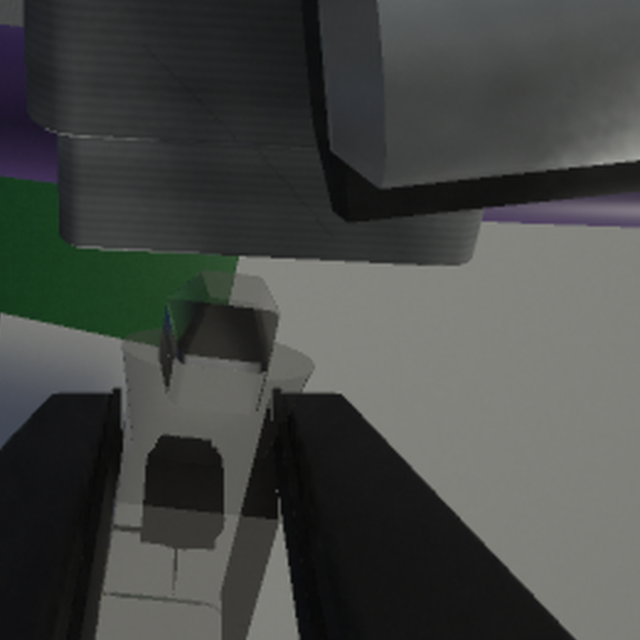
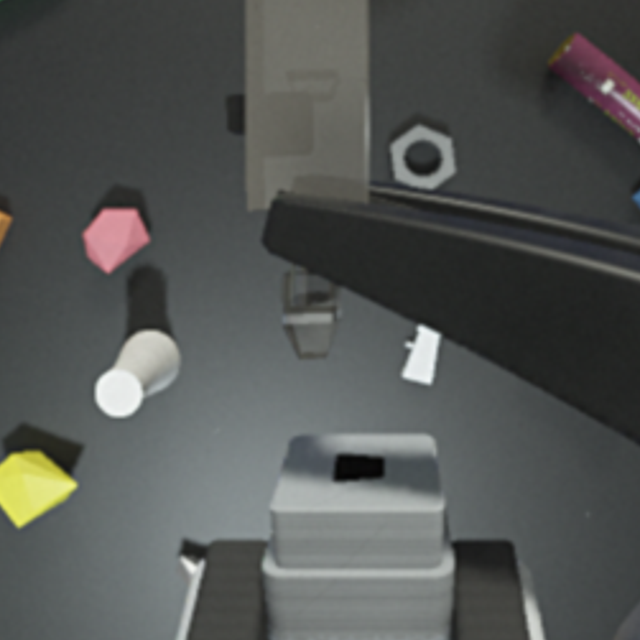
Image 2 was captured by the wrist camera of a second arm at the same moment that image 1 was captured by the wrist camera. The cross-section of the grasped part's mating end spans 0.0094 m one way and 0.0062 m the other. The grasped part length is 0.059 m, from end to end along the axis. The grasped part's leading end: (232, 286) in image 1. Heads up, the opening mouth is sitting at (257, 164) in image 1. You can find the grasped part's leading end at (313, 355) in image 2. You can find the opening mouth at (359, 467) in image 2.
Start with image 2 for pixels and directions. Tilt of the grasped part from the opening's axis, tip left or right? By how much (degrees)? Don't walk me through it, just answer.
1° left
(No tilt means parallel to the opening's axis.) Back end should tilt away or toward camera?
toward
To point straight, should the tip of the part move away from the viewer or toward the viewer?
away
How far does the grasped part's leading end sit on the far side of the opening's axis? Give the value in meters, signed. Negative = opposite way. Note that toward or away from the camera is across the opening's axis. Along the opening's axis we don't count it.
0.0007
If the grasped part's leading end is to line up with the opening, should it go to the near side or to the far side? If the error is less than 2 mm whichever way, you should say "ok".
ok
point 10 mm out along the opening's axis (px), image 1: (245, 286)
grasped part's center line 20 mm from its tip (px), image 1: (195, 465)
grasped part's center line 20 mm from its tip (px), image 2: (311, 188)
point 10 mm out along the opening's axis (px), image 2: (358, 391)
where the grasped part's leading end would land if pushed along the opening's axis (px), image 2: (317, 466)
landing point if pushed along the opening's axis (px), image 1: (248, 124)
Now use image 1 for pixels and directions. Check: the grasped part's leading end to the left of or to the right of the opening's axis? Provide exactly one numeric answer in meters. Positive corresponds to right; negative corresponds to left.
-0.0009
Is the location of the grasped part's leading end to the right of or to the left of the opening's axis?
left
